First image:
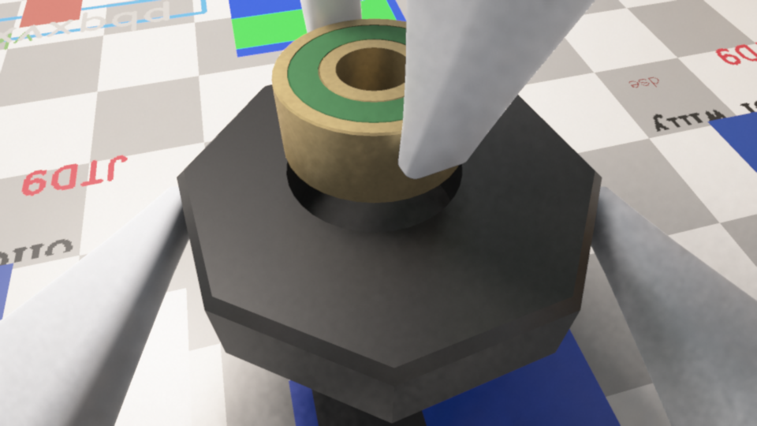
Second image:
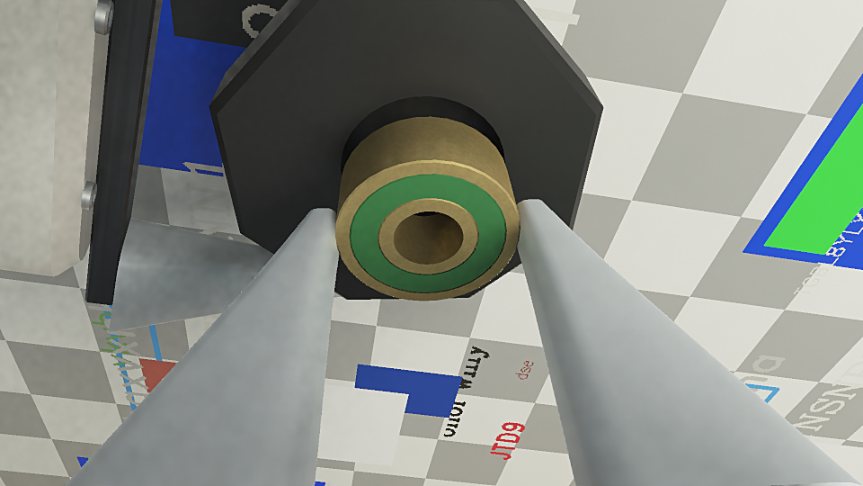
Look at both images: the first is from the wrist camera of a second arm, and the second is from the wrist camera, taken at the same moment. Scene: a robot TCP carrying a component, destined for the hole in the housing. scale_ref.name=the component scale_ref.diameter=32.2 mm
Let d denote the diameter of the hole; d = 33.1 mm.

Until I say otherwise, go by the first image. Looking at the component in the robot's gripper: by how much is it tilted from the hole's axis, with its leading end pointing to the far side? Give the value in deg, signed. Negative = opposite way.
0
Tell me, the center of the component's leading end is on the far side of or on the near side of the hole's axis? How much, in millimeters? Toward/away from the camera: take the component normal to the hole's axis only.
Far side, 0.1 mm
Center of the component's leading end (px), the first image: (374, 136)
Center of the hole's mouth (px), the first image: (374, 164)
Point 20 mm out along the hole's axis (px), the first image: (374, 71)
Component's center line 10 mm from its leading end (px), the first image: (374, 88)
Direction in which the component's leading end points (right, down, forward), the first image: [0.00, 0.67, 0.75]
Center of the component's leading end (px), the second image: (425, 191)
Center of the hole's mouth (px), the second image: (423, 171)
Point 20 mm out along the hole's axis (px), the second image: (427, 236)
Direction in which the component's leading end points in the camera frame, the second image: [-0.05, -0.65, 0.75]
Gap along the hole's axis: 6.7 mm
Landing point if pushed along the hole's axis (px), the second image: (423, 171)
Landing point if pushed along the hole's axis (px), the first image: (374, 163)
